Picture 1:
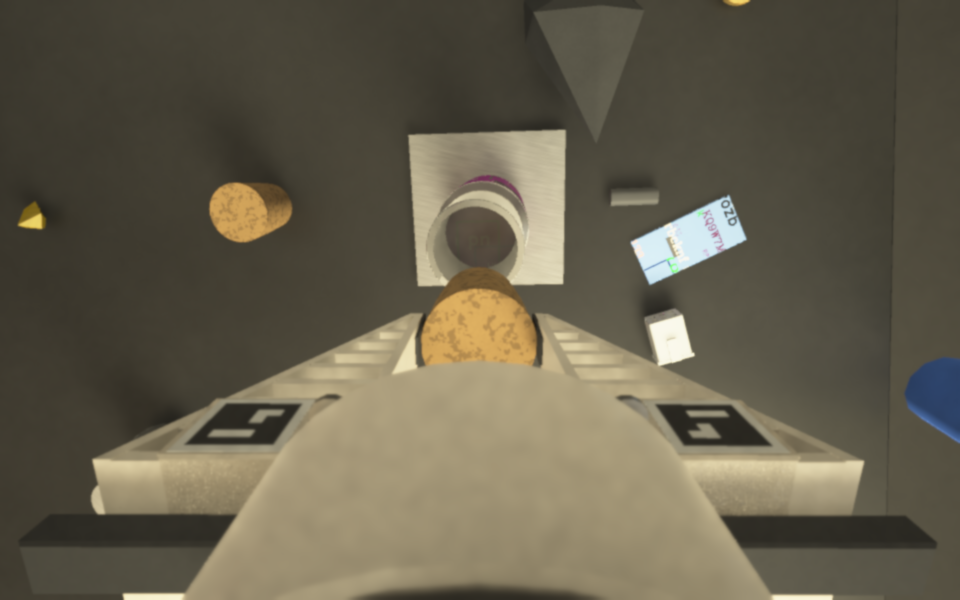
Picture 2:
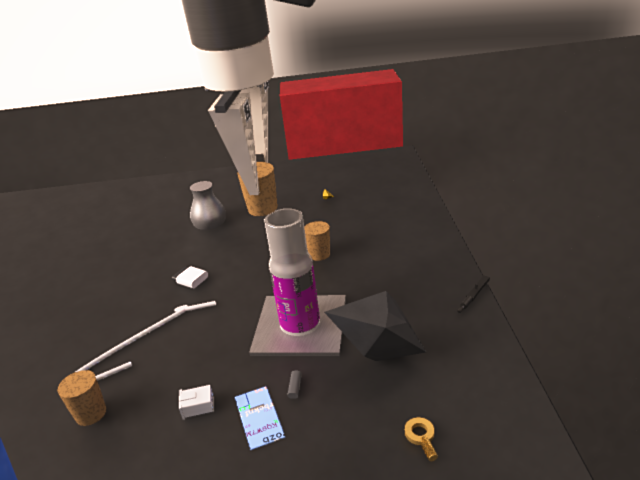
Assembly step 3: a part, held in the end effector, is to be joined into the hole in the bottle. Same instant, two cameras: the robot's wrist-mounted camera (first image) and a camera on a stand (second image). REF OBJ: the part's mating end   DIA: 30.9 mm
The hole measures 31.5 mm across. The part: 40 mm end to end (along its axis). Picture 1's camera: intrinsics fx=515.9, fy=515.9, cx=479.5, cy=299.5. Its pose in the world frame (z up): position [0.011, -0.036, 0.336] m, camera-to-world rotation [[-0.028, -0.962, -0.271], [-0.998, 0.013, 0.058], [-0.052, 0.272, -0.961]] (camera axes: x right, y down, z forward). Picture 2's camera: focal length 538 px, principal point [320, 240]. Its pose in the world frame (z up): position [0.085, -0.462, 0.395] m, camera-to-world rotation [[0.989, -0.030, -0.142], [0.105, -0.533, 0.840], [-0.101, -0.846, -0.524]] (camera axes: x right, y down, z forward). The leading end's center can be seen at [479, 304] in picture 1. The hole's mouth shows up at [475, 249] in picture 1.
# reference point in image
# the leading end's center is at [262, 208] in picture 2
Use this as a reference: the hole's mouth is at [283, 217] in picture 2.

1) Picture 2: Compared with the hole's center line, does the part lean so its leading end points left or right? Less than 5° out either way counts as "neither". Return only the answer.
neither
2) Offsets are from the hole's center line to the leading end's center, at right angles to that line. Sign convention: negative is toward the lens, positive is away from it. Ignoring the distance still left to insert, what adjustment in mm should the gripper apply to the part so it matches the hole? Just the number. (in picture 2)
-3.1
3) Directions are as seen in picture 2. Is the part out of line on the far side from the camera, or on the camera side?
On the far side from the camera, 3.1 mm.
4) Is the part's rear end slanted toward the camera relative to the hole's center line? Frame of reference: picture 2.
yes
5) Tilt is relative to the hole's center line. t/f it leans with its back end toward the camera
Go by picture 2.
true
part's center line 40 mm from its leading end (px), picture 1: [479, 344]
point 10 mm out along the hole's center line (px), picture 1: [473, 254]
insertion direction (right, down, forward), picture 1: [0.05, -0.27, 0.96]
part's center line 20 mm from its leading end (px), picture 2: [259, 189]
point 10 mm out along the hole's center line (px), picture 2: [282, 208]
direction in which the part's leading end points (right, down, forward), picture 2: [0.11, 0.82, 0.57]
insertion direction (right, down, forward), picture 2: [0.10, 0.85, 0.52]
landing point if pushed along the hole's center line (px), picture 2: [264, 219]
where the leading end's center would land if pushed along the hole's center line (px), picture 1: [480, 296]
